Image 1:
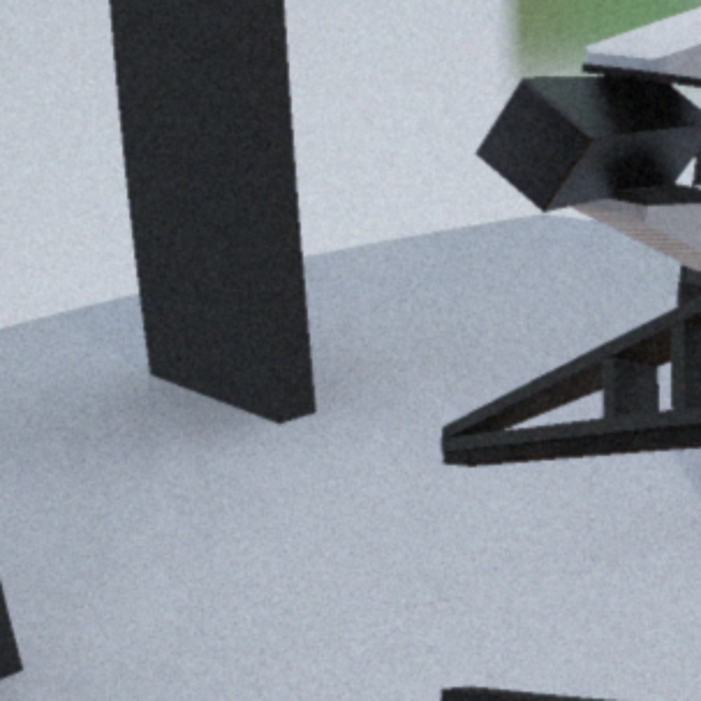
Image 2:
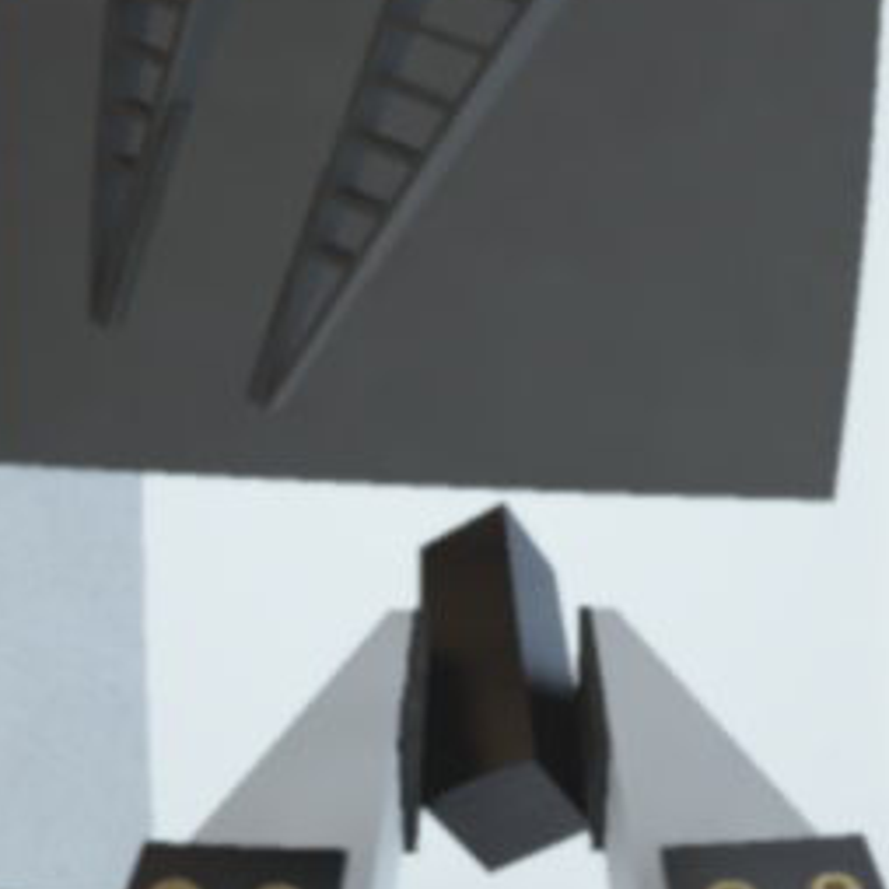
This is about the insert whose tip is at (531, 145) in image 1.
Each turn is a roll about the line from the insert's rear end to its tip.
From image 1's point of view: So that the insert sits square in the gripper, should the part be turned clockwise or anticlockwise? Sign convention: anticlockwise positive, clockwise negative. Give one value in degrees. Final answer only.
31

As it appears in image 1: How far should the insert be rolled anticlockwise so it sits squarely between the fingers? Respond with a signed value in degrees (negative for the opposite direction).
31

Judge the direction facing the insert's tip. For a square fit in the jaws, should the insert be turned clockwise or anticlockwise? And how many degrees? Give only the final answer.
31° anticlockwise

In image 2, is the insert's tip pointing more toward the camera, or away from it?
Away

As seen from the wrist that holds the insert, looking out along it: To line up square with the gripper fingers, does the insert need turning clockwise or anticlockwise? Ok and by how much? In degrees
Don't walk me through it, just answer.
31° clockwise
